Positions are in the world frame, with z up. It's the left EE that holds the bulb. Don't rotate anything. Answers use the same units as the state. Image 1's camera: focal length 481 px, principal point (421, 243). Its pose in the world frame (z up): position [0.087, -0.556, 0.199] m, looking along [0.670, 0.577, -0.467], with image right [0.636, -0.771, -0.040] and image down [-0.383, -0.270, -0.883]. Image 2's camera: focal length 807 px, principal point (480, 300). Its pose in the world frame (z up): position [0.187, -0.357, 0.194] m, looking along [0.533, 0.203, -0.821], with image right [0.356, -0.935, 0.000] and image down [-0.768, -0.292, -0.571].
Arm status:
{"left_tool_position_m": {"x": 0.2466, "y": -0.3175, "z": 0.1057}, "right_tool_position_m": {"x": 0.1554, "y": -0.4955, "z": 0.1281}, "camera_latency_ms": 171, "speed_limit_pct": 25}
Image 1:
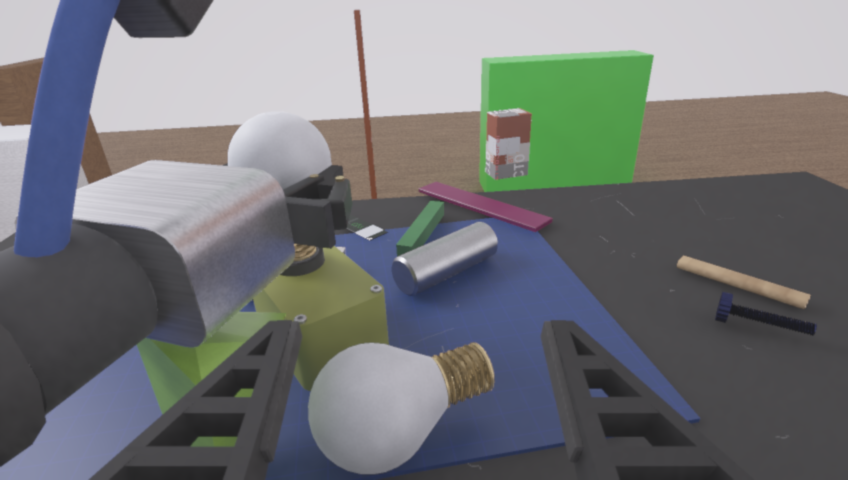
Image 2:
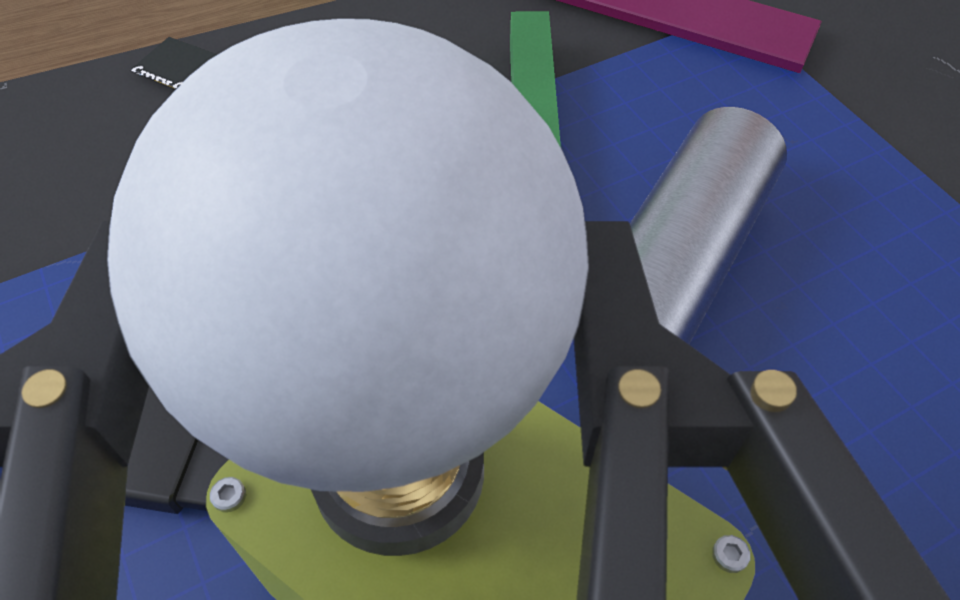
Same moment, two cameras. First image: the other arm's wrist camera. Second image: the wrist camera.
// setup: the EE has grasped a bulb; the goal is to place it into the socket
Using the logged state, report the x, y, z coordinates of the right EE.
{"x": 0.1554, "y": -0.4955, "z": 0.1281}
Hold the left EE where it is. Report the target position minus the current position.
{"x": 0.0000, "y": 0.0000, "z": 0.0000}
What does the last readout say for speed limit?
25%
